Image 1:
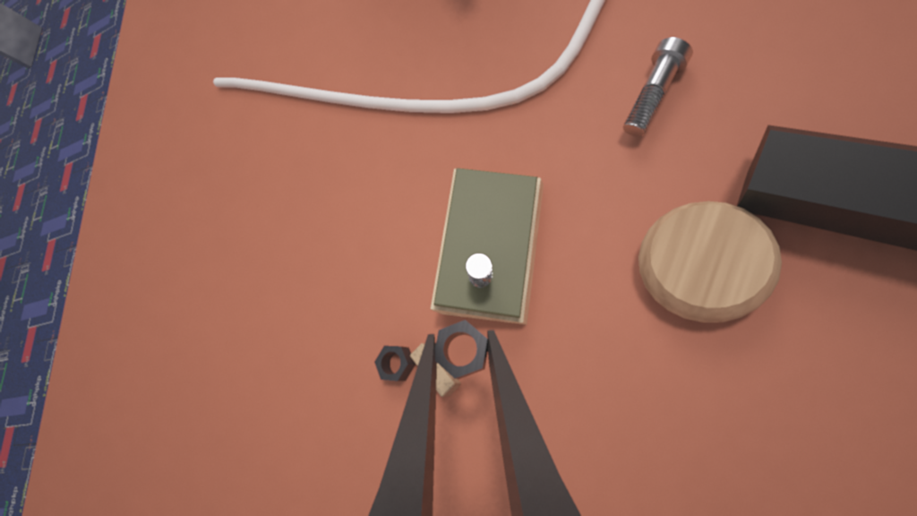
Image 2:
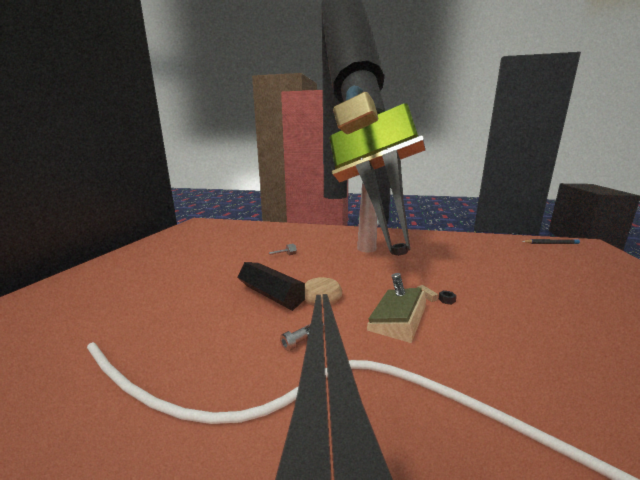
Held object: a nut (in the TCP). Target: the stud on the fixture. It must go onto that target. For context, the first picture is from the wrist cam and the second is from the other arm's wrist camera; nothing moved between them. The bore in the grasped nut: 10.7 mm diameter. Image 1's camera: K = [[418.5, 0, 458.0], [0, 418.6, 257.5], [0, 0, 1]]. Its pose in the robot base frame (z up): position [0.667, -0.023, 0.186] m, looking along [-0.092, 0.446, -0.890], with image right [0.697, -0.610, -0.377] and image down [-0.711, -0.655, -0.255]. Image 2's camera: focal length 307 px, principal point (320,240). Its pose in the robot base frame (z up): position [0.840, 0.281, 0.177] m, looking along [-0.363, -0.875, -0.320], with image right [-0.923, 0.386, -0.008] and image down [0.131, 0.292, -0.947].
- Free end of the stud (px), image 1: (478,265)
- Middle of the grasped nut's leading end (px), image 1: (463,351)
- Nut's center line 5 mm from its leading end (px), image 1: (461,349)
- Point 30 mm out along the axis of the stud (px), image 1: (475,246)
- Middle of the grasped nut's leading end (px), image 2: (400,252)
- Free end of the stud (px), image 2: (395,274)
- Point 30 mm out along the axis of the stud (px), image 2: (388,247)
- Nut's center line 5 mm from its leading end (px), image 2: (399,248)
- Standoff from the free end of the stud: 13.2 mm
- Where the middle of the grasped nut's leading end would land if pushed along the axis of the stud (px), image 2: (403,263)
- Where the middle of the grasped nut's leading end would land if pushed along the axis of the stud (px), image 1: (466,351)
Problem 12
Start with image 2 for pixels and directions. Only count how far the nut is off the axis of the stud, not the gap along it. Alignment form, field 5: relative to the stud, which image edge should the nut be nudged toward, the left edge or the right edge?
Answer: Left edge
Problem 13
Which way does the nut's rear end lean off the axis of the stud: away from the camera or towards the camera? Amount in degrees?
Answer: 5.3° towards
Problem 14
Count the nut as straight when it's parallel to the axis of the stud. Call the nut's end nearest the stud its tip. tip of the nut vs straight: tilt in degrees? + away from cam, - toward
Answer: +5.3°
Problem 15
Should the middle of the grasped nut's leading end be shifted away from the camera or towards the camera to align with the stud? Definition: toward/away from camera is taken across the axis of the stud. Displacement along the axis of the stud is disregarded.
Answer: Towards
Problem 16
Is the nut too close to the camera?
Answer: No.
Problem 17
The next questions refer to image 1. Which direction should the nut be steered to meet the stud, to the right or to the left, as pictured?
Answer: It should be steered to the right.
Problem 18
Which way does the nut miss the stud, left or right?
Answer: left
